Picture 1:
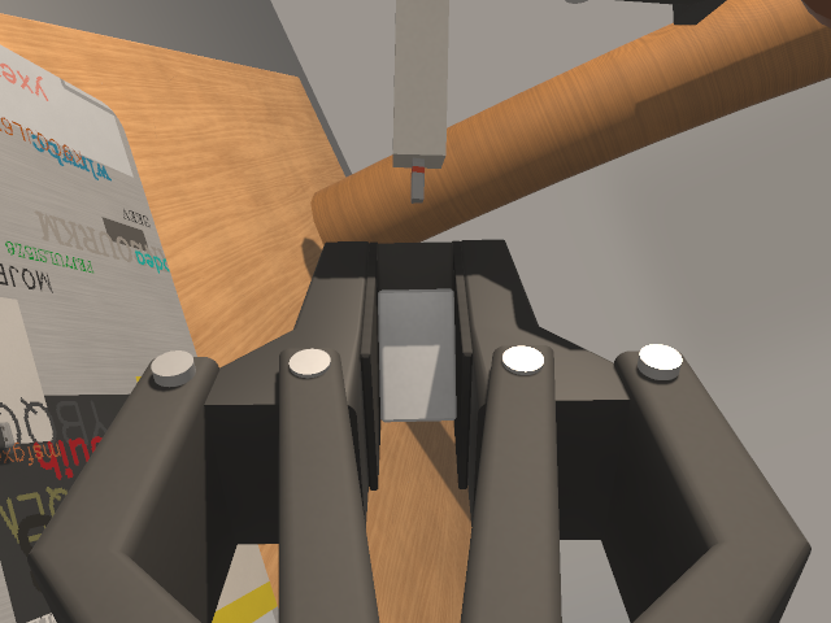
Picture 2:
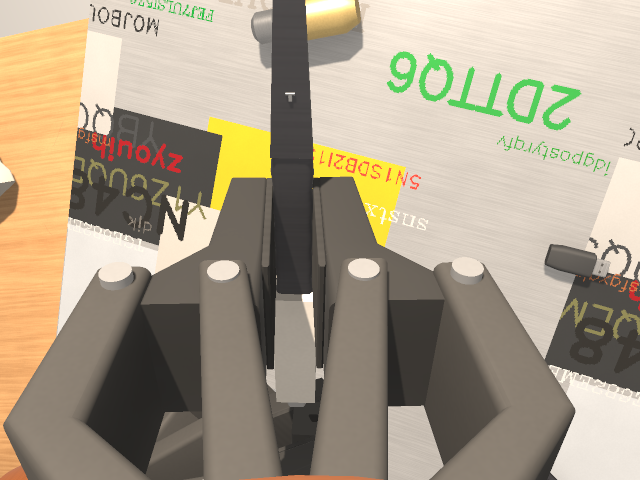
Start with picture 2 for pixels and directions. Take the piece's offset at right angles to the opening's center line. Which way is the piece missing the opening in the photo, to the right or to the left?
It's missing it to the left.
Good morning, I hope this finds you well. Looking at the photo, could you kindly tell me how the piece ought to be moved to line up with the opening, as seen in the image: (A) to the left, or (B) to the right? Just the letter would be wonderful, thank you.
B
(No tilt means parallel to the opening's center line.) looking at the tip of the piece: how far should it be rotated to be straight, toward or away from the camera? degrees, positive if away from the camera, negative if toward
-3°
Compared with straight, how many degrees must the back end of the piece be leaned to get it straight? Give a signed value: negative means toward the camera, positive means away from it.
+3°
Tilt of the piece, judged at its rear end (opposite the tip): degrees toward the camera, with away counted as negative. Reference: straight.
3°
